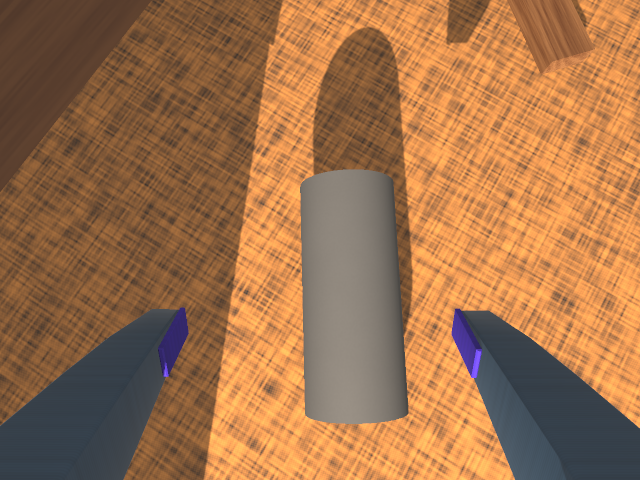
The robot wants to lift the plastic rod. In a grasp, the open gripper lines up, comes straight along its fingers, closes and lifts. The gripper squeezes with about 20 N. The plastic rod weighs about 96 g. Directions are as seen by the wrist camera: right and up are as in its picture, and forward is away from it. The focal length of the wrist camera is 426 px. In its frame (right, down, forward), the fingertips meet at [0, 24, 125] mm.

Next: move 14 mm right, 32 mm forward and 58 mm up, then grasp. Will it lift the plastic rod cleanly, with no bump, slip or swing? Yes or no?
No

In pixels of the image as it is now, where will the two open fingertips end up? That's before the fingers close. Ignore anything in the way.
[252, 147] and [464, 148]
